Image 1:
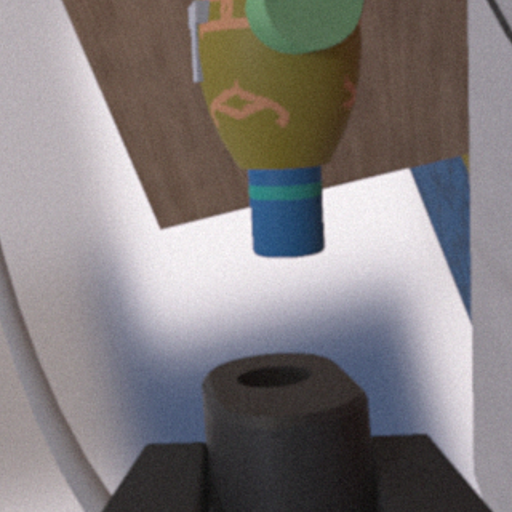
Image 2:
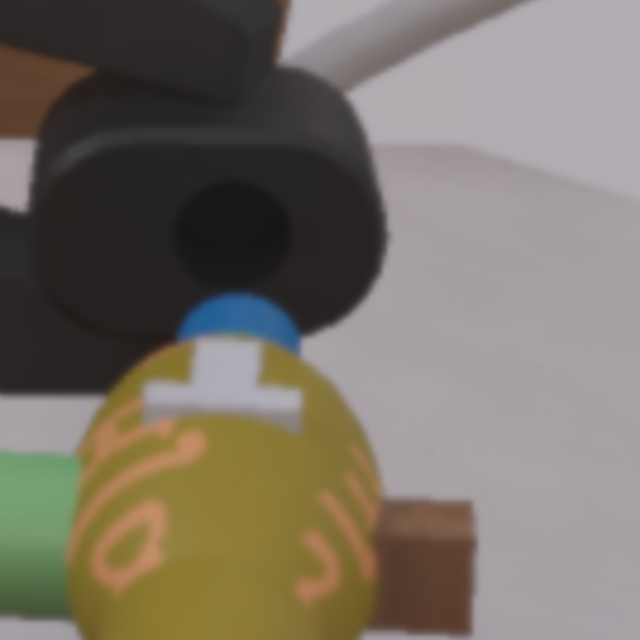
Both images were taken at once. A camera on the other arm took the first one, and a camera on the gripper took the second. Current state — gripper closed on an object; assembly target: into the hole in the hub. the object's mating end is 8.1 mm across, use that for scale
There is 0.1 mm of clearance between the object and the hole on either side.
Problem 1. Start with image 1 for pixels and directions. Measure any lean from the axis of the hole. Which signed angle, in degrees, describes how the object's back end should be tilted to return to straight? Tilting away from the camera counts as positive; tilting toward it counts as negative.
+4°
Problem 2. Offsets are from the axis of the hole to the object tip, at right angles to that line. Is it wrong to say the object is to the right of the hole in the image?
No
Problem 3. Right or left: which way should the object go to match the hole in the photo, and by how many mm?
Left, 2.7 mm
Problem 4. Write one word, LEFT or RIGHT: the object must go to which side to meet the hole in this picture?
LEFT
